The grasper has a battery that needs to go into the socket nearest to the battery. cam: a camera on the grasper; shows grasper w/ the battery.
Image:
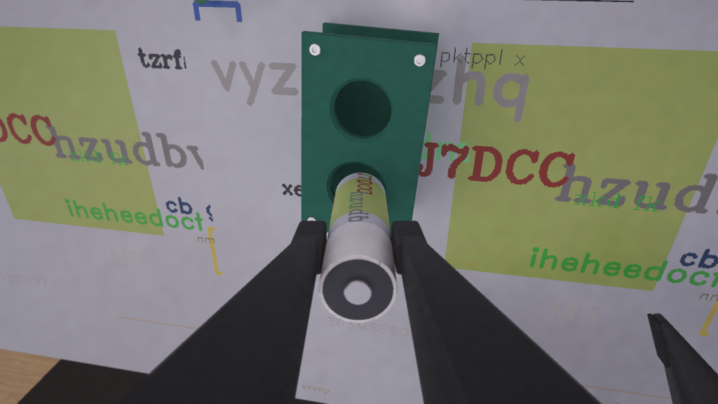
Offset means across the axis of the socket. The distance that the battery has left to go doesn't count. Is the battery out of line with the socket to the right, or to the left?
right
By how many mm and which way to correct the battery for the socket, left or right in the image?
2.8 mm left
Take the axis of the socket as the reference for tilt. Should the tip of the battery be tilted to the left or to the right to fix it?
The tip should be tilted to the right.
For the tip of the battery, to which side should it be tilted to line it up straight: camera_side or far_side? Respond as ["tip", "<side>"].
["tip", "camera_side"]
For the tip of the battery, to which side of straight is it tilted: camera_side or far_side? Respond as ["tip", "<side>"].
["tip", "far_side"]
